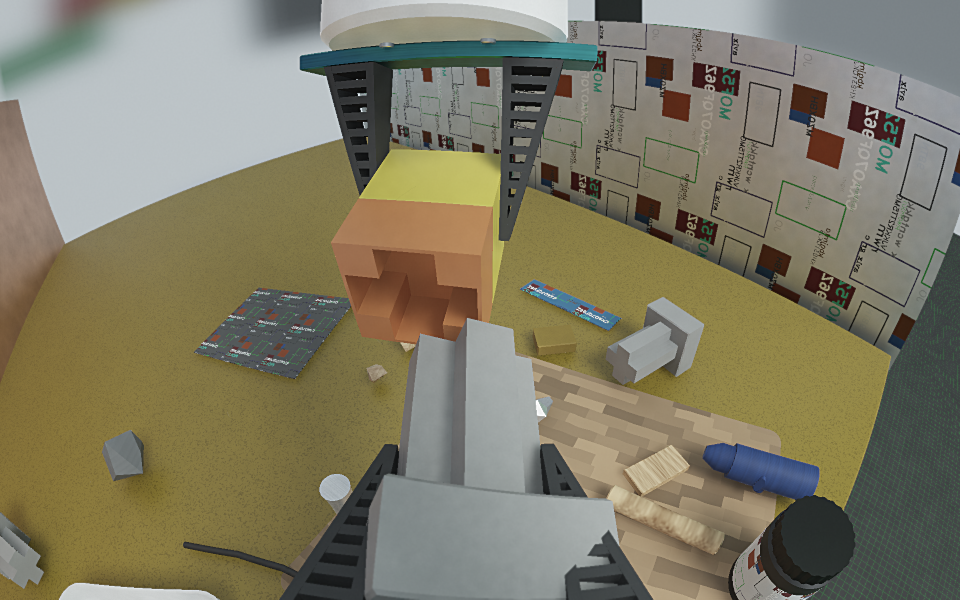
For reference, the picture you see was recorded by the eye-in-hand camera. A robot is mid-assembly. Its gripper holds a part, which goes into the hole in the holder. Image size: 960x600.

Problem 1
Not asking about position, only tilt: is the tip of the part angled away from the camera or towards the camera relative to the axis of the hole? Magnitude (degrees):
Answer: 6° away
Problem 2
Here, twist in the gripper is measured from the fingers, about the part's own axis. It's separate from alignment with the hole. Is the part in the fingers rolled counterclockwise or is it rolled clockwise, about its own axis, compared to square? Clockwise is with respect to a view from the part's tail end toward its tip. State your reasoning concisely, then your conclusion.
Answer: Across its tip, its midline runs from [414, 348] to [522, 371]
Square in the fingers, that would run from [413, 360] to [527, 359]
So it's rolled about 20° clockwise
Answer: Clockwise
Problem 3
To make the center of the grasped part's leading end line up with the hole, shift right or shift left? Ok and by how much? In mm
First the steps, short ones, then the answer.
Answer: Tip at [470, 360], hole at [411, 302]
Gap along the axis ≈ 3.6 mm
Pushed straight in, it lands at [471, 351]
Its miss has a component of 71.5 px right
Scale that way ≈ 3.16 px/mm
Offset = 71.5 / 3.16 = 22.6 mm
Answer: 22.6 mm left
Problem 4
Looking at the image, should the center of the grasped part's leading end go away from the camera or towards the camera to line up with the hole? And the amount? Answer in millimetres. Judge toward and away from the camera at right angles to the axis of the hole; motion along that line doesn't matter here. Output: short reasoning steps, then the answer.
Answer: Tip at [470, 360], hole at [411, 302]
Gap along the axis ≈ 3.6 mm
Pushed straight in, it lands at [471, 351]
Its miss has a component of 31.3 px away from the camera
Scale that way ≈ 1.91 px/mm
Offset = 31.3 / 1.91 = 16.4 mm
Answer: 16.4 mm towards
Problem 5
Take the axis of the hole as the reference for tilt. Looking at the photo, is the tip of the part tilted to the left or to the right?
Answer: To the left.
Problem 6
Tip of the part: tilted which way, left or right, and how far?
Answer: 9° to the left
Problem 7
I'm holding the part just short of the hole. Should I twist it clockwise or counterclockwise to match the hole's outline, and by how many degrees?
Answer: Counterclockwise, 21 degrees.
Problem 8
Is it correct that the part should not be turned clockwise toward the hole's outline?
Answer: Yes
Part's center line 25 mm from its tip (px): [469, 426]
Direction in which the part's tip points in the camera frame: [0.00, -0.68, 0.73]
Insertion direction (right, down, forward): [0.17, -0.72, 0.67]
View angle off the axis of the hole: 51°
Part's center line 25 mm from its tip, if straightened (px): [455, 428]
